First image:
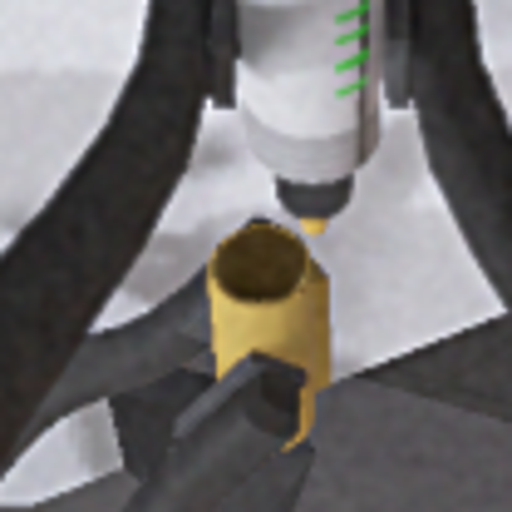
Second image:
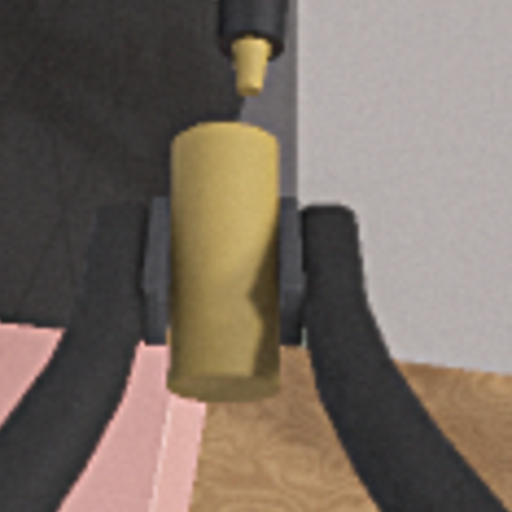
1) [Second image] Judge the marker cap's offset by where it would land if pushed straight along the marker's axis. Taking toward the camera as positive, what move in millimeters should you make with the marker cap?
-6.4 mm
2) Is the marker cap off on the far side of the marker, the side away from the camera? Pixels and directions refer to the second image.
No
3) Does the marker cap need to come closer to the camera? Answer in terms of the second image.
No.
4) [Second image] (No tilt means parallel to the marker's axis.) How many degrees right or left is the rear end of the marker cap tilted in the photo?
2° right.
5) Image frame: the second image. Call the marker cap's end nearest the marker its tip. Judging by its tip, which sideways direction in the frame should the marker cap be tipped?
Right
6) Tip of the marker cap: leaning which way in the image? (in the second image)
Left
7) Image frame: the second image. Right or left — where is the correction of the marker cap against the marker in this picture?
Right
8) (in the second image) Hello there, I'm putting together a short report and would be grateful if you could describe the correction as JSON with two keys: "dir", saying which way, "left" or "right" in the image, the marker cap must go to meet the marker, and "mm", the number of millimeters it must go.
{"dir": "right", "mm": 2.6}
